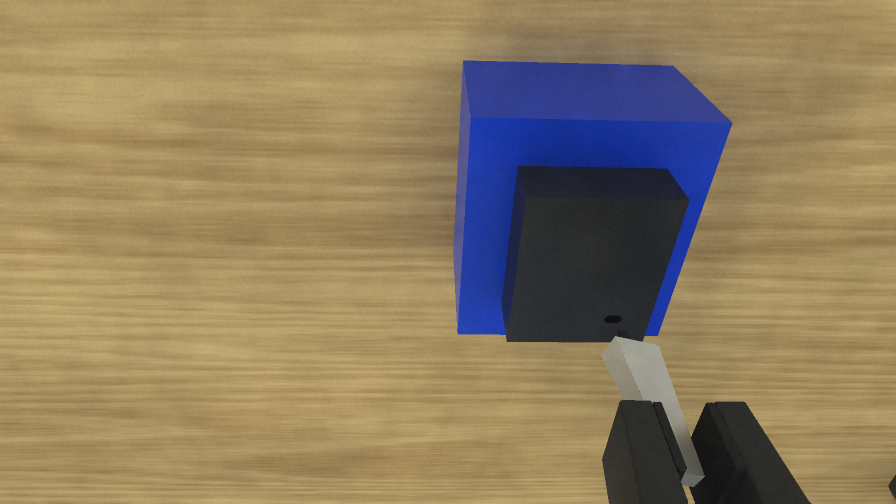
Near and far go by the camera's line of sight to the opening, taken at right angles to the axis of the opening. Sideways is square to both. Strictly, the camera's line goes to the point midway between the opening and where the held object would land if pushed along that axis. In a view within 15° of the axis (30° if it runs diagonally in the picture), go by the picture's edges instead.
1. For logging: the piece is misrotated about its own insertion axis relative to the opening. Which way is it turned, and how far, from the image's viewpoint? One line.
clockwise 17.1 degrees
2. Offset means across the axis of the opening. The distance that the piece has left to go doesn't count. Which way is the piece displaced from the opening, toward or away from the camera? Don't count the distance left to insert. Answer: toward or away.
toward
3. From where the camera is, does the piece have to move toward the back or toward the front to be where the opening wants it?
back
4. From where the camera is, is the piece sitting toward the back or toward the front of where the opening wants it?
front
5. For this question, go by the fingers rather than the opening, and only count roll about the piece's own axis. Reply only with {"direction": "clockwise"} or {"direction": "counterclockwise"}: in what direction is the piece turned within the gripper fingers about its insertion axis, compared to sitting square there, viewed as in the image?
{"direction": "clockwise"}
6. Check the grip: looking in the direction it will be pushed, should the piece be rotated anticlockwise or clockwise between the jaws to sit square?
It should be rotated anticlockwise between the jaws.
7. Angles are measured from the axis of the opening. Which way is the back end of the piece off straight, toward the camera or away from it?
Away from the camera, by 2.4°.
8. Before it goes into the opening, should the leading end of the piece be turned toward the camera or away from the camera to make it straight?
away
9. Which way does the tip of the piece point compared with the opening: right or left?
Left
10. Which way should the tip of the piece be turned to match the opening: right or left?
Right
